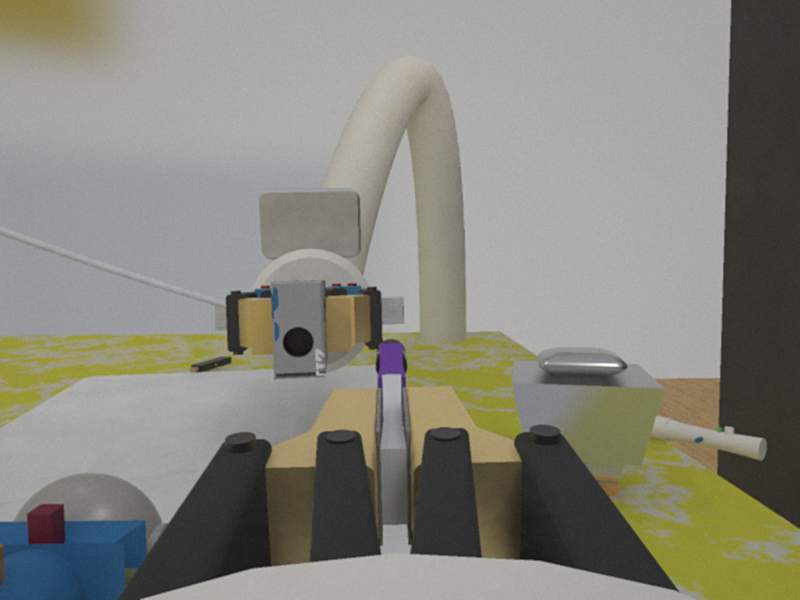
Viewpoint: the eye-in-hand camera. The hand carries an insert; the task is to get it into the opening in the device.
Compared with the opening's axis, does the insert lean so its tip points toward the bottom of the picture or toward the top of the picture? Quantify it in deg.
up, 8°
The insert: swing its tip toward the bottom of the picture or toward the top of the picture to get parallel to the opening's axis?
down
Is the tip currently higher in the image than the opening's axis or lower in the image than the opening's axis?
lower
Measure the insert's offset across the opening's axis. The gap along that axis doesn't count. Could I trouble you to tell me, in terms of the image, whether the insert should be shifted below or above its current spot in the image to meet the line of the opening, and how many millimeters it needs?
Above, 1 mm
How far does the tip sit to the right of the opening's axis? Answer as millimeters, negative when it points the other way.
+31
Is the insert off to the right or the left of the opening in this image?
The right
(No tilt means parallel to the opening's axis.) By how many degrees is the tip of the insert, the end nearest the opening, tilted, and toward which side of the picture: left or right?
5° to the right
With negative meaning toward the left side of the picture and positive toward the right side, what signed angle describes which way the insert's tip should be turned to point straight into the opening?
-5°
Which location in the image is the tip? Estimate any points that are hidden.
[391, 352]
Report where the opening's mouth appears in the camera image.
[298, 342]
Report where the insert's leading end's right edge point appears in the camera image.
[405, 352]
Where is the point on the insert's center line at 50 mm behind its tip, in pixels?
[392, 407]
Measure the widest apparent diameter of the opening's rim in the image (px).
29 px
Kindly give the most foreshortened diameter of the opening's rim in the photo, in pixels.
28 px
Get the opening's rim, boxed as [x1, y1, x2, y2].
[283, 328, 312, 356]
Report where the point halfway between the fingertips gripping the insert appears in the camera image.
[393, 436]
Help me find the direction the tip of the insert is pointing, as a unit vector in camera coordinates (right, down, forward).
[-0.01, -0.17, 0.98]
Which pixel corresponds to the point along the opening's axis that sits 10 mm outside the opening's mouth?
[296, 345]
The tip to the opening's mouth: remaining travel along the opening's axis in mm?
Unclear from nearly end-on: about 23 to 45 mm. A look from the side would help.
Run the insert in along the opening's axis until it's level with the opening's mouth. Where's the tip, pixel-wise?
[384, 343]
